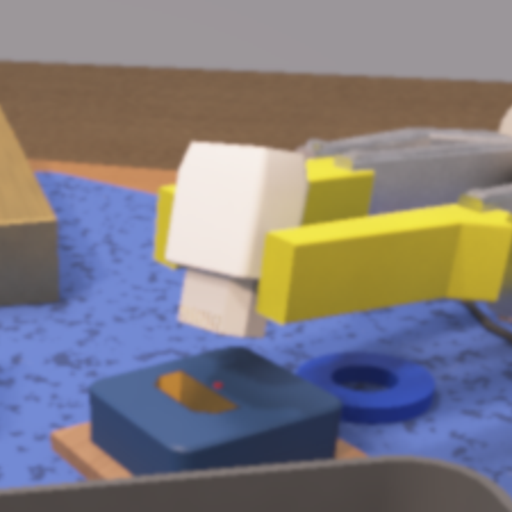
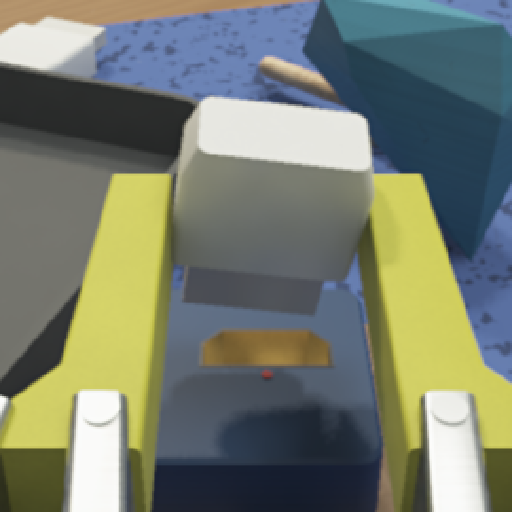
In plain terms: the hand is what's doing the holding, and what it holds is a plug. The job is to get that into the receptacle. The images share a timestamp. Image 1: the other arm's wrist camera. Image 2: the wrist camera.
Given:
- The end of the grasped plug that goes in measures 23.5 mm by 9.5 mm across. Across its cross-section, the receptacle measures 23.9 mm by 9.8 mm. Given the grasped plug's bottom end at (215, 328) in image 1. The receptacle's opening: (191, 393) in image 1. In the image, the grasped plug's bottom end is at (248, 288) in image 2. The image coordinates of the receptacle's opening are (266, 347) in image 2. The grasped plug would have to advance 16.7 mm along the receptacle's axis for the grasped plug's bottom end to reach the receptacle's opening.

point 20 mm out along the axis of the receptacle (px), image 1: (194, 313)
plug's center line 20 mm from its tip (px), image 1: (231, 238)
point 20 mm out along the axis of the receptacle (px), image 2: (267, 261)
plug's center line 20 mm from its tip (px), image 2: (265, 214)
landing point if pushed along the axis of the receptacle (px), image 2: (248, 360)
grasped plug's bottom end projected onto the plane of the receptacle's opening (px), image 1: (211, 395)
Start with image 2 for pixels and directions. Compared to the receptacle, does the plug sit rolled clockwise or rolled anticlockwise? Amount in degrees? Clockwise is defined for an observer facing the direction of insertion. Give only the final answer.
0°
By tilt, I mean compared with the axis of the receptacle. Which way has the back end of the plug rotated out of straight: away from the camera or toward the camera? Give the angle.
Toward the camera, 14°
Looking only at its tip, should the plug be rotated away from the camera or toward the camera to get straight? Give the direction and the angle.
Toward the camera, 14°
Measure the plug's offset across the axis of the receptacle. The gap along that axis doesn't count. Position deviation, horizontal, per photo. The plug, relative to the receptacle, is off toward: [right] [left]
Left
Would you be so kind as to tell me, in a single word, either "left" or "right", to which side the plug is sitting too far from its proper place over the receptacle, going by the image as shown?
left
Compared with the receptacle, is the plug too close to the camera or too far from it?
Too close
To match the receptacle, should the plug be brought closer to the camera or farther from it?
Farther
